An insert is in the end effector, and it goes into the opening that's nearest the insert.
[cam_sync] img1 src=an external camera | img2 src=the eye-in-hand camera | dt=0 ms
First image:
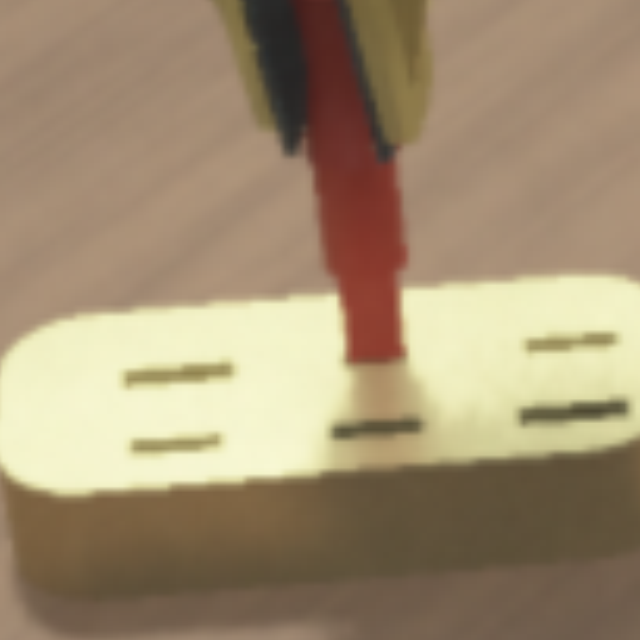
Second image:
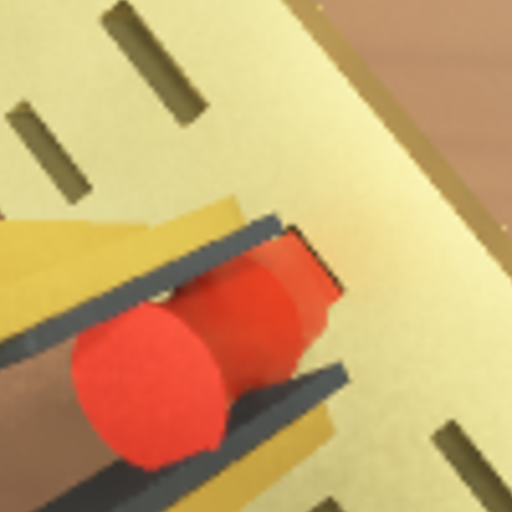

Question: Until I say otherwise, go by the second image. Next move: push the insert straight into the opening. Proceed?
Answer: Yes. It's lined up and straight, so guide it straight in.

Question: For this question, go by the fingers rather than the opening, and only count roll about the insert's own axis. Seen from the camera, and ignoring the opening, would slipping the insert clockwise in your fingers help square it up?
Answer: Yes

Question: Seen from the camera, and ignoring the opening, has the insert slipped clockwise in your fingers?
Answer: No
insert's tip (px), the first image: (376, 357)
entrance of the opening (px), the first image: (374, 358)
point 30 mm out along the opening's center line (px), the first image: (347, 146)
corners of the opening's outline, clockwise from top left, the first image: (341, 355), (407, 350), (407, 361), (341, 366)
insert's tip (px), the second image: (312, 267)
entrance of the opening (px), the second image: (311, 263)
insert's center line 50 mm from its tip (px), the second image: (164, 374)
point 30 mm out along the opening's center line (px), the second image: (233, 314)
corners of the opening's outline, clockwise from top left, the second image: (275, 235), (293, 221), (348, 291), (330, 305)
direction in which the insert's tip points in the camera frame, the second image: [0.31, 0.07, 0.95]
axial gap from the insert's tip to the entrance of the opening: 0.02 cm
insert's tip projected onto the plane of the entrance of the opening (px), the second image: (313, 266)
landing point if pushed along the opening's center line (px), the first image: (377, 358)
